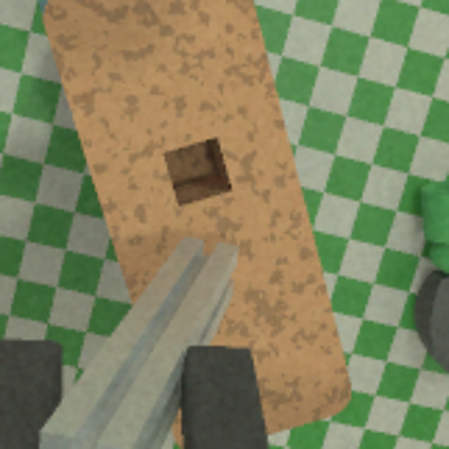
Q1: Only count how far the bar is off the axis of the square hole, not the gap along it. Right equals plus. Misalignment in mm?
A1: 1.2 mm

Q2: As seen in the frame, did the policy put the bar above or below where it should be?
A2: Below

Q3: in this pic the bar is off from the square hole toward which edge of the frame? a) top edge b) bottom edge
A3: b

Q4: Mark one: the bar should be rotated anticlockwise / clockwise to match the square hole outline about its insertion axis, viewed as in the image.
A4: anticlockwise

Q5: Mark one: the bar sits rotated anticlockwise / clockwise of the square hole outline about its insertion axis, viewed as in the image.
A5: clockwise

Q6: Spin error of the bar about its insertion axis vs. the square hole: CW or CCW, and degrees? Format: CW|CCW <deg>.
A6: CW 22

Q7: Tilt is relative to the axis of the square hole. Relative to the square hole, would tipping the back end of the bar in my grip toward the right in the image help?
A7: Yes

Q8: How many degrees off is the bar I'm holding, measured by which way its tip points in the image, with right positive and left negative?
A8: 17°

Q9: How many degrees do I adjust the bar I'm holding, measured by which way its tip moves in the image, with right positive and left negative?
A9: -17°

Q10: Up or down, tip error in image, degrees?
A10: Up 4°
